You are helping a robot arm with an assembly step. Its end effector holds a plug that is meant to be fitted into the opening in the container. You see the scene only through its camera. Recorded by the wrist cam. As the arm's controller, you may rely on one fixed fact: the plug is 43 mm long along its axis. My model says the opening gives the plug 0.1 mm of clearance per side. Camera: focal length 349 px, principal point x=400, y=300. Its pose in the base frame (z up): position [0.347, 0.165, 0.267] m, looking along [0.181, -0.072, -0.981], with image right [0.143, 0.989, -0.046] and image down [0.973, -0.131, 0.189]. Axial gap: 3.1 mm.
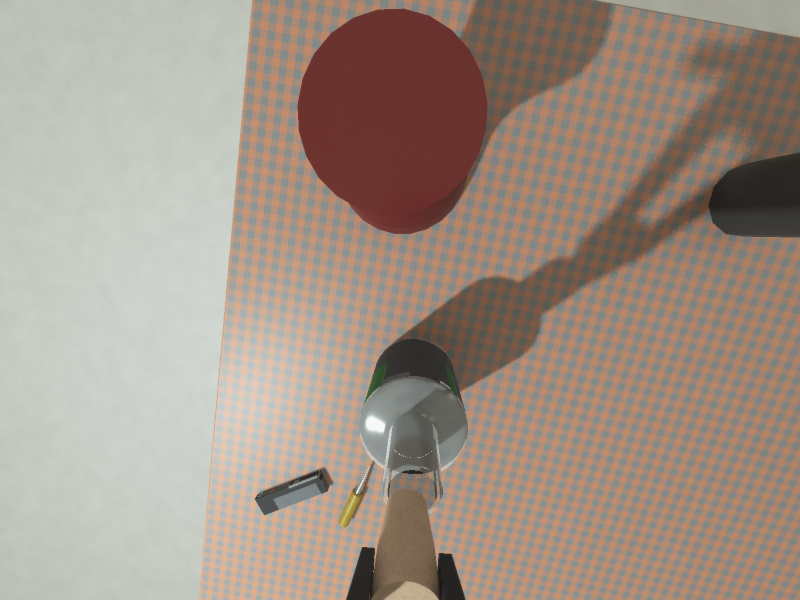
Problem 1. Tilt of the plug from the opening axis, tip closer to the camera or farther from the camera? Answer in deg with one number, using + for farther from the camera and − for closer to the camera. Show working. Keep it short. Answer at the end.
If it were straight, the plug would be seen about 41° from end-on
It's seen about 43° from end-on
Its back end leans 43 - 41 = 2° farther from the camera, so its tip points closer to the camera
So: -2

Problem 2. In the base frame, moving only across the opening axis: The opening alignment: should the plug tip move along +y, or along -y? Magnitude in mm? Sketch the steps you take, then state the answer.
Move right ≈ 2.3 mm, along [0.16, 0.99, 0.00]
Move farther from the camera ≈ -4.6 mm, along [0.99, -0.16, 0.00]
y: 2.3 × 0.99 + -4.6 × -0.16 = 3.0 mm
So: 3.0 mm +y

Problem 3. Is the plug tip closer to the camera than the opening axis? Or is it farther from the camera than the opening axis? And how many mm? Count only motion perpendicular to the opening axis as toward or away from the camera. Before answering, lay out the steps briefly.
Tip at x=406, y=506, opening at x=412, y=492
Gap along the axis ≈ 3.1 mm
Pushed straight in, it lands at x=406, y=501
Its miss has a component of 9.0 px farther from the camera
Scale that way ≈ 1.96 px/mm
Offset = 9.0 / 1.96 = 4.6 mm
So: 4.6 mm farther

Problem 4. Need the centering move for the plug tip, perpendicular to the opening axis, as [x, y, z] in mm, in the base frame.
[-4.2, 3.0, 0.0]

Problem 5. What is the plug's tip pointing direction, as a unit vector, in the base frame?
[-0.02, -0.01, -1.00]

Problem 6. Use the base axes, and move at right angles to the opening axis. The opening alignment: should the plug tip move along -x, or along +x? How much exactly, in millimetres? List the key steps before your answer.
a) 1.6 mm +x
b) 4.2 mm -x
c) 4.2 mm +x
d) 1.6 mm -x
Move right ≈ 2.3 mm, along [0.16, 0.99, 0.00]
Move farther from the camera ≈ -4.6 mm, along [0.99, -0.16, 0.00]
x: 2.3 × 0.16 + -4.6 × 0.99 = -4.2 mm
So: b

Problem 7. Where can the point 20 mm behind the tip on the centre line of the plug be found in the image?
x=406, y=547

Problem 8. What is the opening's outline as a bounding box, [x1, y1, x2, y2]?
[387, 470, 437, 513]

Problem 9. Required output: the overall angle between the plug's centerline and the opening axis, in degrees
2
